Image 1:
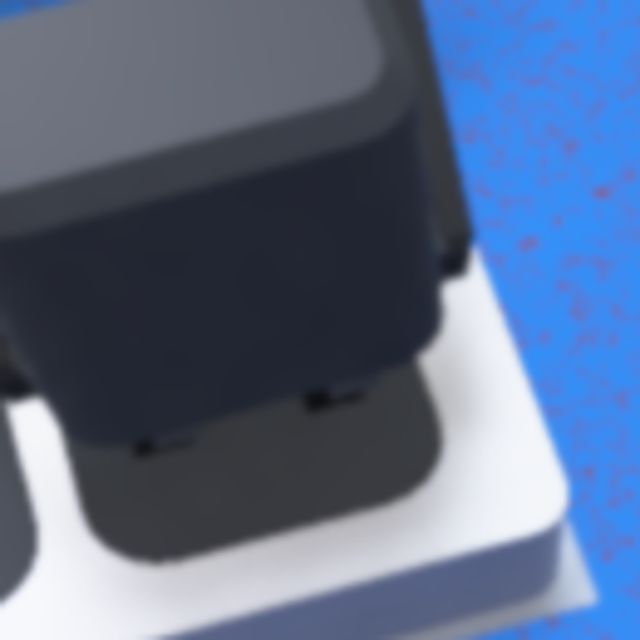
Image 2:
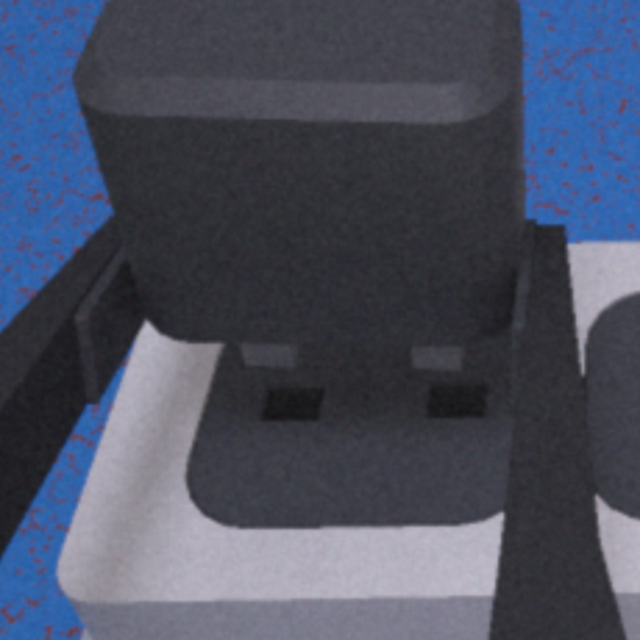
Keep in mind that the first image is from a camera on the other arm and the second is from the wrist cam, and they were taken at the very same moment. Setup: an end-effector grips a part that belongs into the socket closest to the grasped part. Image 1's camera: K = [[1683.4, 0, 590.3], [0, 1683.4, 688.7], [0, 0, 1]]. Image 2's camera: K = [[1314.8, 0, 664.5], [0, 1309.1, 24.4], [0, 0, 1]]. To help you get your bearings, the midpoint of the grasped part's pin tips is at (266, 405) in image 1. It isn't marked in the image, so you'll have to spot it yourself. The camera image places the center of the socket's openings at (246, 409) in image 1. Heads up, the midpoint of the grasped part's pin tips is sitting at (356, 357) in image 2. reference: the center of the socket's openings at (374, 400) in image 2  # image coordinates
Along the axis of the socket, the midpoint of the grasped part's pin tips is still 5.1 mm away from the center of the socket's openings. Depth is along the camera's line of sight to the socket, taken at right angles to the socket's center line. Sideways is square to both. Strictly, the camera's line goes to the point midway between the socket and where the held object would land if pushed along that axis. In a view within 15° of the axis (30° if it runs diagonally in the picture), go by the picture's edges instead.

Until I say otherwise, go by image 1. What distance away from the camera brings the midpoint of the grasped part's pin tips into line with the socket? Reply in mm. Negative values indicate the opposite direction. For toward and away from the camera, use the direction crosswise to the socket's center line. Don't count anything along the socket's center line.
3.2
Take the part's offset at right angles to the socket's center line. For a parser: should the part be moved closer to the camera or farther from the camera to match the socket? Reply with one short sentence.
It should be moved farther from the camera.
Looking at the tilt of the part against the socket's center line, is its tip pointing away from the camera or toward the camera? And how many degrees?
0 degrees
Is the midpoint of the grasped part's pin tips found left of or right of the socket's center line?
right
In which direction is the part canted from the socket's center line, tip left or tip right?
right
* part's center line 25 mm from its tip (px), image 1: (226, 285)
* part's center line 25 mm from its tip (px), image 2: (337, 234)
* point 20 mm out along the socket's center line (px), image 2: (352, 307)
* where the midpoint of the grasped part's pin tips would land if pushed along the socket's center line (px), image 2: (362, 380)
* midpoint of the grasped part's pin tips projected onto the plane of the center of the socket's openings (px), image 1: (270, 427)
